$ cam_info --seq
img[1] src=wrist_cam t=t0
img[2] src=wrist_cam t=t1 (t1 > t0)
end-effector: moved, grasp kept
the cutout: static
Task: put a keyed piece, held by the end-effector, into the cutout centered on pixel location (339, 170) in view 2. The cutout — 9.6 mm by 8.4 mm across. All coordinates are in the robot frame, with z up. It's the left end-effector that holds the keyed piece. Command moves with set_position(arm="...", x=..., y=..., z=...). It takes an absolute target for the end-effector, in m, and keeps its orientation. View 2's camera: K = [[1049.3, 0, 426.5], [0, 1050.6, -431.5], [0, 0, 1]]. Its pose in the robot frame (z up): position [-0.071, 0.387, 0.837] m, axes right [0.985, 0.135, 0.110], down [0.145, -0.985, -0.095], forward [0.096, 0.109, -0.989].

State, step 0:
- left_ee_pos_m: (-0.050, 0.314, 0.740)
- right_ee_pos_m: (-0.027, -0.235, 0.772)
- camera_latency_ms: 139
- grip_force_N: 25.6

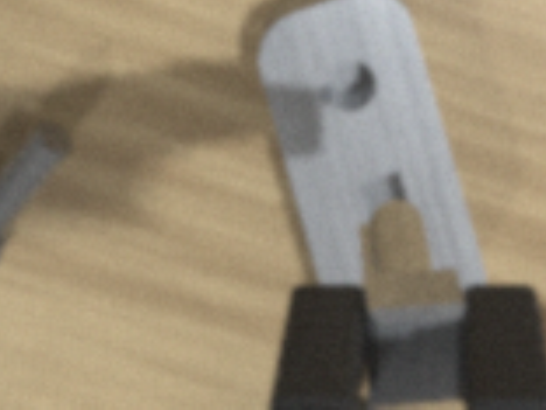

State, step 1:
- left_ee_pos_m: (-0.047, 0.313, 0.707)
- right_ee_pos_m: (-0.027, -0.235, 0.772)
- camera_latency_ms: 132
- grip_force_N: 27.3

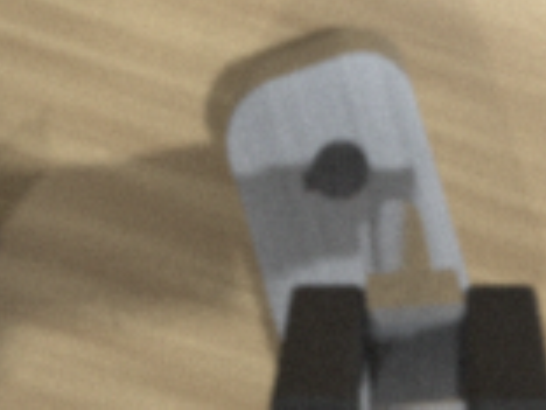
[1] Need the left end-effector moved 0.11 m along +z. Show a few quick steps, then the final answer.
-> Now at (-0.047, 0.313, 0.707)
Move by (0.000, 0.000, 0.110)
x: -0.047 + 0.000 = -0.047
y: 0.313 + 0.000 = 0.313
z: 0.707 + 0.110 = 0.817
Answer: set_position(arm="left", x=-0.047, y=0.313, z=0.817)
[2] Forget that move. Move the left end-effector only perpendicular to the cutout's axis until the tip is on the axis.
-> set_position(arm="left", x=-0.055, y=0.315, z=0.707)
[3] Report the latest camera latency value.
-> 132 ms
